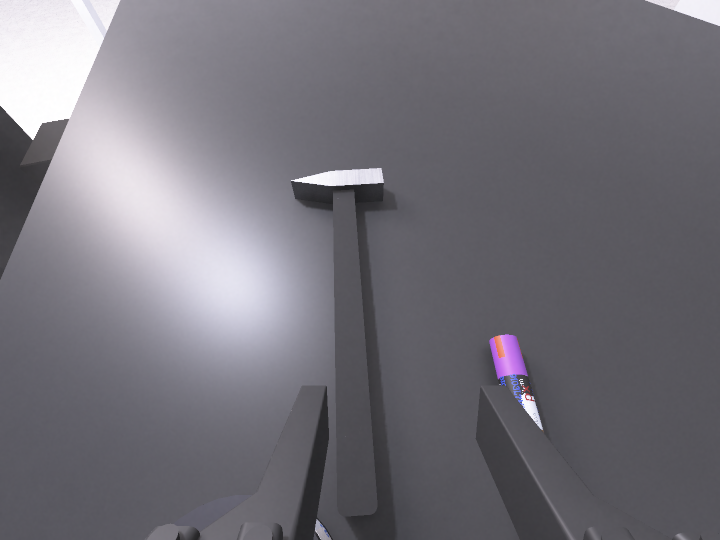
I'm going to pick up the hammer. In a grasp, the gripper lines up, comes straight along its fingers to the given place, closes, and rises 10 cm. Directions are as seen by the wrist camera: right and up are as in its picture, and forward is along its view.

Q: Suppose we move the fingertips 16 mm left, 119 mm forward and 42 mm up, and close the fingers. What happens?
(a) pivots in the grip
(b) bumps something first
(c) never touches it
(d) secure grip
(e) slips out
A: a

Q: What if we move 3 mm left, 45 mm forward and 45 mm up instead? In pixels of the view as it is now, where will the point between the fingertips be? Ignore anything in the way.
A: [381, 266]

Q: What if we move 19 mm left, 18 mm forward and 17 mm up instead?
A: [343, 342]

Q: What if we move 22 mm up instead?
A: [402, 339]

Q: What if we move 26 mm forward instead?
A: [393, 382]
